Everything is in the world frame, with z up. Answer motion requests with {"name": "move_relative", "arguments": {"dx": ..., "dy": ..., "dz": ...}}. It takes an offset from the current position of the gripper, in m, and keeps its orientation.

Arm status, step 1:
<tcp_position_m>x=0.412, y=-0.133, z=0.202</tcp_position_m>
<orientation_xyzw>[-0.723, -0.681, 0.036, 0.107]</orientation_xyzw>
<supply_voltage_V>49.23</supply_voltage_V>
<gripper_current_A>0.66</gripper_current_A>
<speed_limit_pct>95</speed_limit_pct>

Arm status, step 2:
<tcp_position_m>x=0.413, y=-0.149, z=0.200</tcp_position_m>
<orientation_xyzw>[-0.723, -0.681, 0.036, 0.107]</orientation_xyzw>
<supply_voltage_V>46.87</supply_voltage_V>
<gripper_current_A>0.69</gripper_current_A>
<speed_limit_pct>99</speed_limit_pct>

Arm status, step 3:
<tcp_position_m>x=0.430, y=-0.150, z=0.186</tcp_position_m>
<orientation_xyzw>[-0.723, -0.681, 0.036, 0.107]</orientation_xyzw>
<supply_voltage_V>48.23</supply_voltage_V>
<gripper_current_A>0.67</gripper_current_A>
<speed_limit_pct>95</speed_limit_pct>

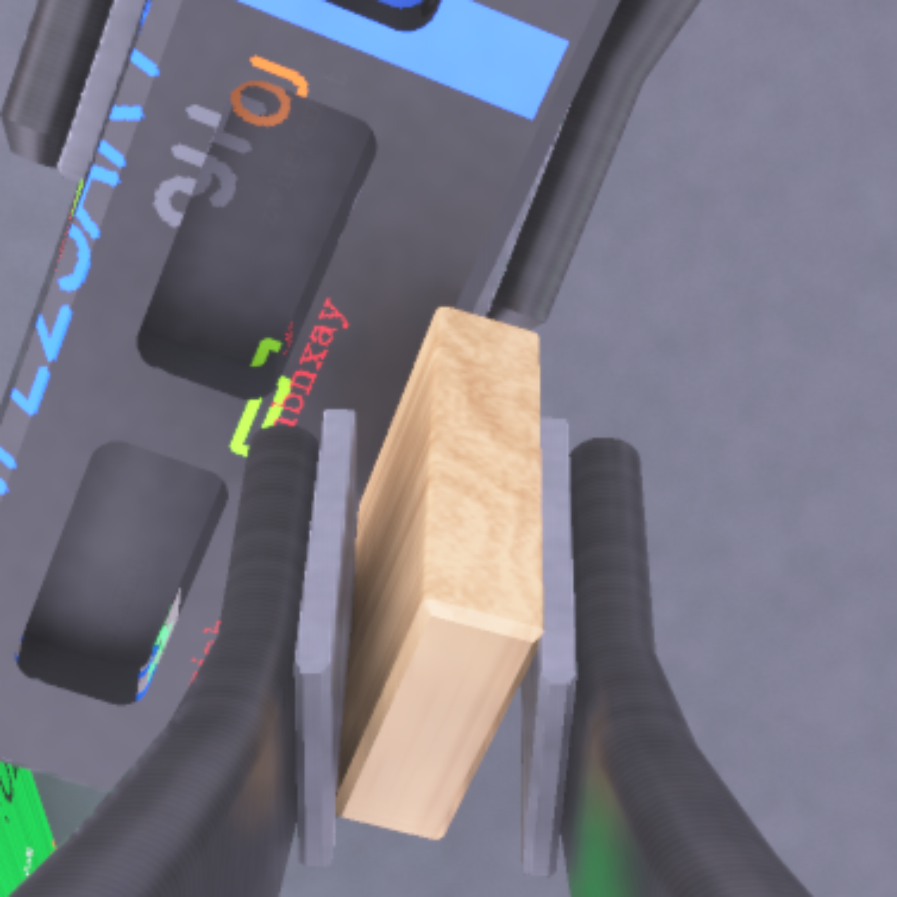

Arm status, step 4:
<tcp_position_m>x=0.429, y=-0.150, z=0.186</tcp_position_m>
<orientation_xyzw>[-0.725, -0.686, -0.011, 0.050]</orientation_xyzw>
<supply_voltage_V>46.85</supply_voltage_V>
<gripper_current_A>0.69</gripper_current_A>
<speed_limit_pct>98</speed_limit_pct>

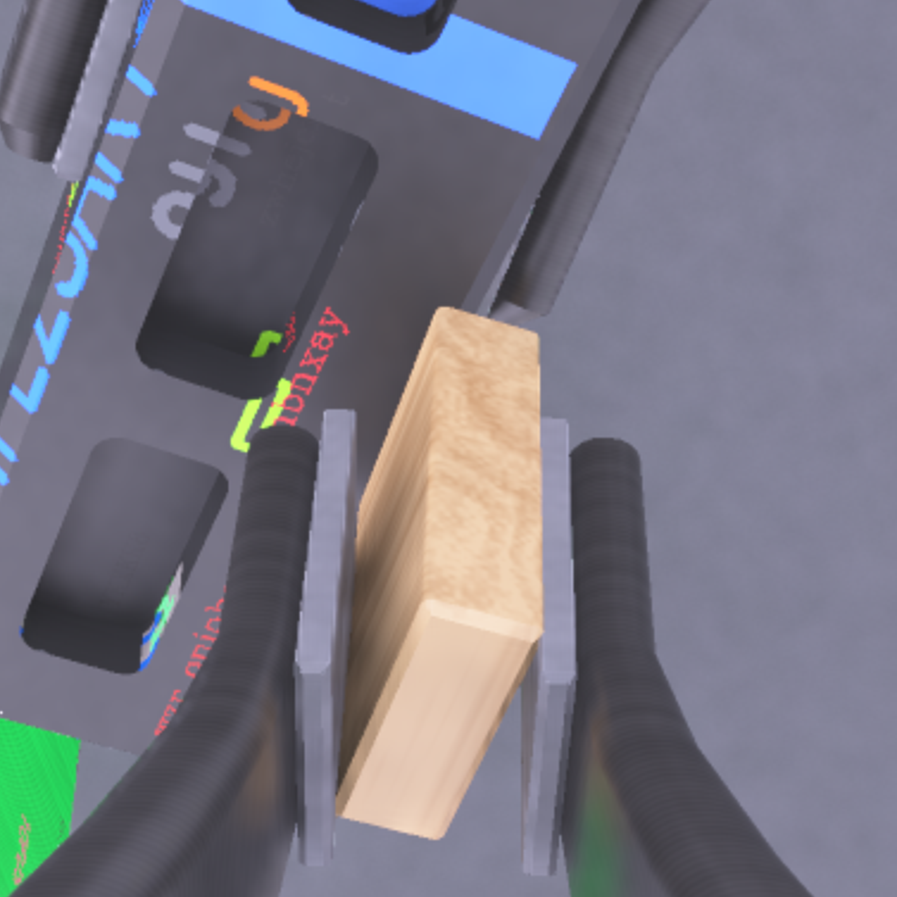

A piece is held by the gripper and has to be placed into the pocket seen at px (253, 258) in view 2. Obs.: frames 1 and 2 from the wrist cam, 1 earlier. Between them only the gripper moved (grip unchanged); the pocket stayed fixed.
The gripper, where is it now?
x=0.429, y=-0.150, z=0.186
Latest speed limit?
98%
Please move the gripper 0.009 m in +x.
{"name": "move_relative", "arguments": {"dx": 0.009, "dy": 0.000, "dz": 0.000}}
